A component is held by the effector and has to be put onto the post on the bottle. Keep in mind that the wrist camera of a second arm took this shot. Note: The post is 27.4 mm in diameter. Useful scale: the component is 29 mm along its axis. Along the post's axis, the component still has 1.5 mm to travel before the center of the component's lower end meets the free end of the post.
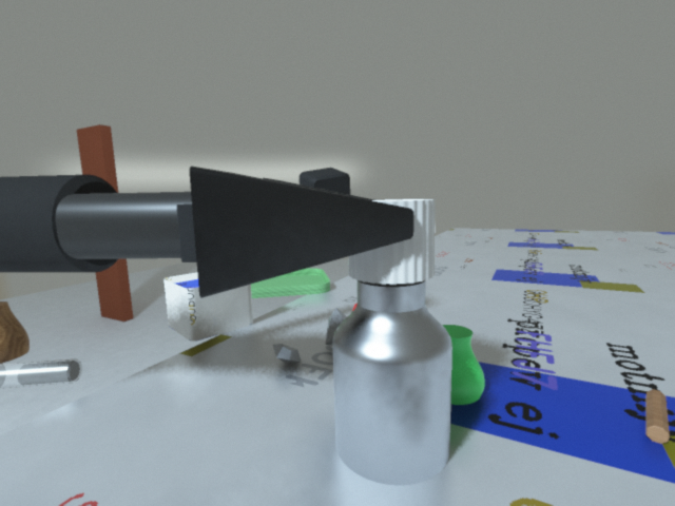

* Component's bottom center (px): (390,273)
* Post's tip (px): (390,277)
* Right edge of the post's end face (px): (424,277)
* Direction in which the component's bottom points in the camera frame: [0.03, 0.99, 0.16]
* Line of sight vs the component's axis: 78°
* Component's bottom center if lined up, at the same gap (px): (390,273)
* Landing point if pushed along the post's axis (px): (390,277)
